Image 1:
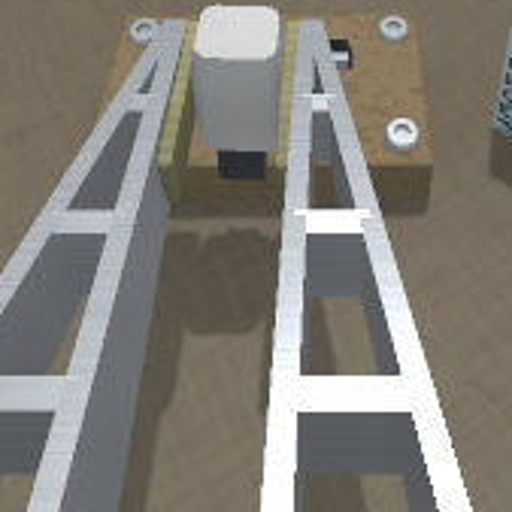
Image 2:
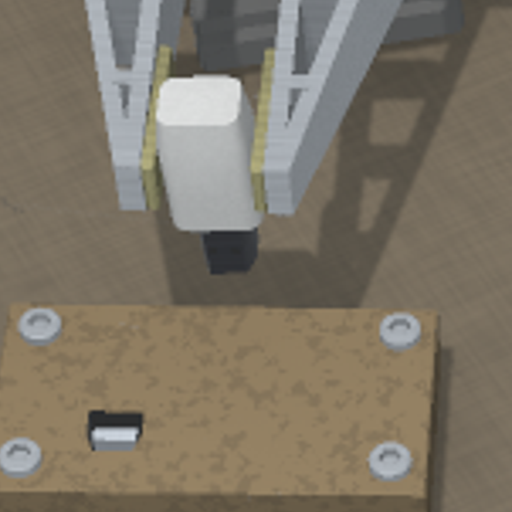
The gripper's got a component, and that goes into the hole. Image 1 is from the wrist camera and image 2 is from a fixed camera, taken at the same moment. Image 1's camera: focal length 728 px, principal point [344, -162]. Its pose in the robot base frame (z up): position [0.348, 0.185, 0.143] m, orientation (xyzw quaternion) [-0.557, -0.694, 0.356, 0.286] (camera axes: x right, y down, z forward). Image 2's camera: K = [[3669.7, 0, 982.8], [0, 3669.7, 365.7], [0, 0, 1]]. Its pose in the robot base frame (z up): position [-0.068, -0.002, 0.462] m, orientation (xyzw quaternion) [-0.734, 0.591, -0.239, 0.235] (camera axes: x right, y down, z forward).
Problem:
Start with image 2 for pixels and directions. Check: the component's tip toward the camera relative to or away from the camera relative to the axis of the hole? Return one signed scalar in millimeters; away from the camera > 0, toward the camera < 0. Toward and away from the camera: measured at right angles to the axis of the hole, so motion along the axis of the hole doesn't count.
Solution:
24.7
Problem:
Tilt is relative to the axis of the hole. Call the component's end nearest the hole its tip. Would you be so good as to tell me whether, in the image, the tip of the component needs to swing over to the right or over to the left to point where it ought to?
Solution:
It needs to swing 3° over to the left.
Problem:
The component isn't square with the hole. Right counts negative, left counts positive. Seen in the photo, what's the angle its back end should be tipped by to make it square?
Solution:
-3°
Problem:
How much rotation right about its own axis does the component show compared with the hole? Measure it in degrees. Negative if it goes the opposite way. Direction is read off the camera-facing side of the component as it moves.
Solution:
-1
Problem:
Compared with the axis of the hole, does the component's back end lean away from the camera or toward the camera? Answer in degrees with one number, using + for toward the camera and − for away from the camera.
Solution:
-1
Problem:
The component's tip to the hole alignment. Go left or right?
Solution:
left
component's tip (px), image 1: [245, 160]
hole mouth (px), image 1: [333, 54]
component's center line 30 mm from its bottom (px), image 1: [239, 53]
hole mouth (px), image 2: [114, 431]
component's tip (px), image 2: [231, 257]
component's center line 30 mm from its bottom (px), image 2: [204, 125]
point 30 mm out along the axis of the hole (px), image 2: [91, 304]
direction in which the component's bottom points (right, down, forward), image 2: [-0.02, 0.63, 0.78]
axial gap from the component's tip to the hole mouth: 7.5 mm
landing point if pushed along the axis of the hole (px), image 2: [235, 288]
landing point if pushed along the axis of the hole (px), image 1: [248, 183]
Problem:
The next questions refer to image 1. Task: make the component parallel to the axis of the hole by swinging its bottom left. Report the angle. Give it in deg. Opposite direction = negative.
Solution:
-3
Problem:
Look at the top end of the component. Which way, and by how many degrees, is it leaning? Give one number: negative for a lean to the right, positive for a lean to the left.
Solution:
-3°
